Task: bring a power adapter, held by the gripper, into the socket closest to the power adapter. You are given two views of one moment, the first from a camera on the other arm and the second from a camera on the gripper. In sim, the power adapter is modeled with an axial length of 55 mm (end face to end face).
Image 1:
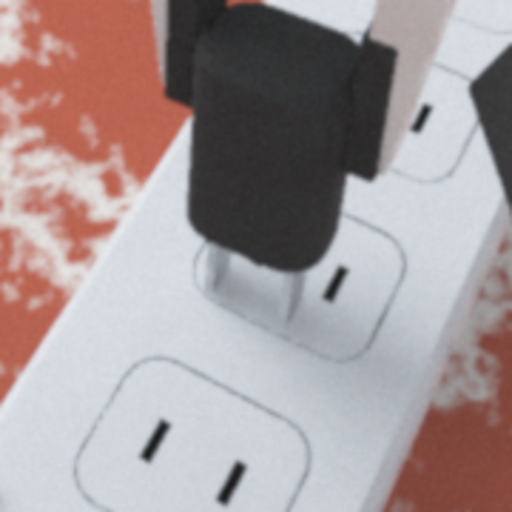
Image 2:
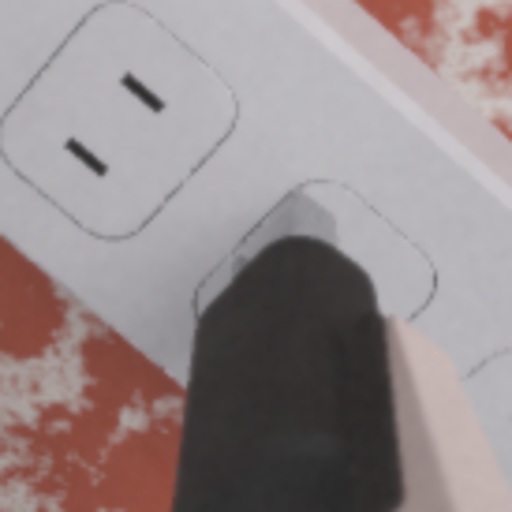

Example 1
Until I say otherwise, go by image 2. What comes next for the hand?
Tilt the power adapter's tail end 8° left, pivoting on its tip. Shift the power adapter 6 mm right and 8 mm away from the camera. Then slide it straight in.
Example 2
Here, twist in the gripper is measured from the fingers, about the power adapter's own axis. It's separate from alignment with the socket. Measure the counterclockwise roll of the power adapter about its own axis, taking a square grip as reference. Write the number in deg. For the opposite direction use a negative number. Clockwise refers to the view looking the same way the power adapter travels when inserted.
0
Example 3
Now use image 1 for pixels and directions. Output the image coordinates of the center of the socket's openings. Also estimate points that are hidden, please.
(299, 265)
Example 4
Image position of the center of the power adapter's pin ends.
(253, 296)
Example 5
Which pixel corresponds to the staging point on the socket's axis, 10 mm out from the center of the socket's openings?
(304, 234)
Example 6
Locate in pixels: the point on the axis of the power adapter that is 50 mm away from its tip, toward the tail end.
(278, 75)
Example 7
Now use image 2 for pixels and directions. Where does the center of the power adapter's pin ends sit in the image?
(283, 237)
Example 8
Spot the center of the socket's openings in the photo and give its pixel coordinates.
(312, 294)
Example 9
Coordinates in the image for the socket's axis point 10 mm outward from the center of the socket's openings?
(304, 331)
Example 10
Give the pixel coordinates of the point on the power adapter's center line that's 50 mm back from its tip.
(287, 503)
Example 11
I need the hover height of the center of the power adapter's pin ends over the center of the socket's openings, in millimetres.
1 mm
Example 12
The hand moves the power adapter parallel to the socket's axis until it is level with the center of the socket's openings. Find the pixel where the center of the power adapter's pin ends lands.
(284, 234)
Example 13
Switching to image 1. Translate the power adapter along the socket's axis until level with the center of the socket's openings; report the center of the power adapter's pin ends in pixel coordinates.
(252, 298)
